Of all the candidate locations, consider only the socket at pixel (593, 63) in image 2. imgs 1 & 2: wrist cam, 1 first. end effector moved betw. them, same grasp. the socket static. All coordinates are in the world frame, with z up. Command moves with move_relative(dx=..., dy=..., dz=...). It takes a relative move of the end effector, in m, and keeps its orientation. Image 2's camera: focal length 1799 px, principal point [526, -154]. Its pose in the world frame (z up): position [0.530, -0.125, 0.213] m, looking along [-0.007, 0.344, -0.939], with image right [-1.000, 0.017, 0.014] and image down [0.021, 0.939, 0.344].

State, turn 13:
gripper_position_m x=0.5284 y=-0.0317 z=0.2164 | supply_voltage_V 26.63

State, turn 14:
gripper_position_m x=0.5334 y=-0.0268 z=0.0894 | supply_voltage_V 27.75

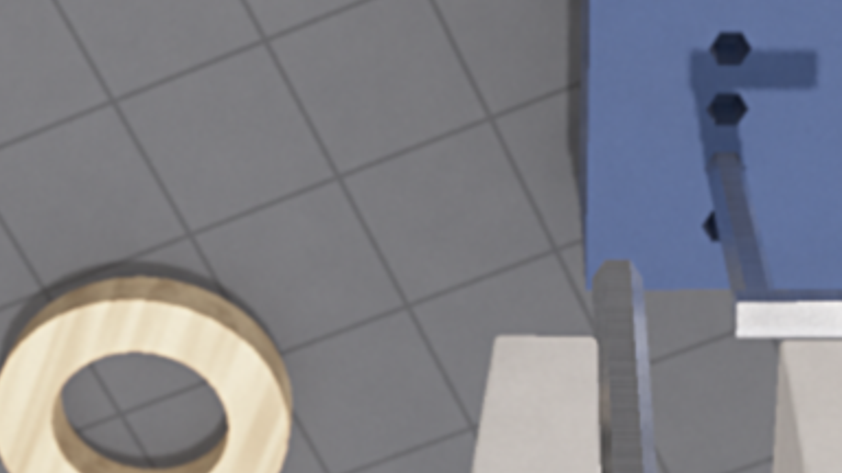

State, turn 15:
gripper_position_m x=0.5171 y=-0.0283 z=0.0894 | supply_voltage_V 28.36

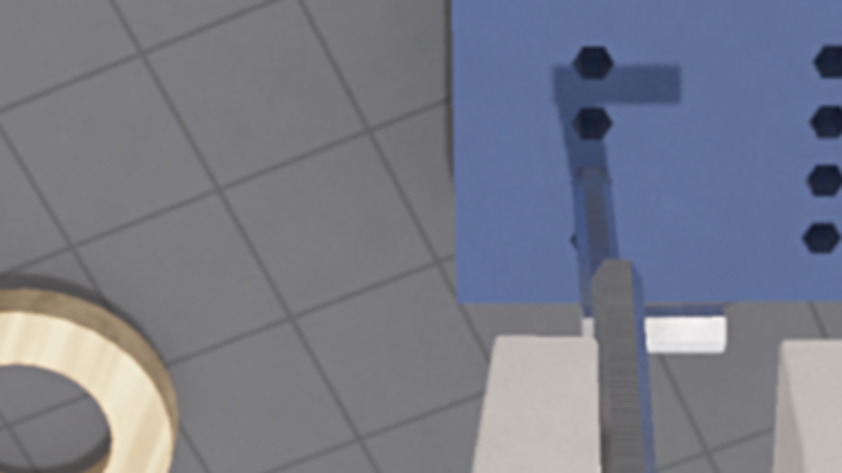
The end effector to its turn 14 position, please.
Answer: move_relative(dx=0.0163, dy=0.0015, dz=0.0000)
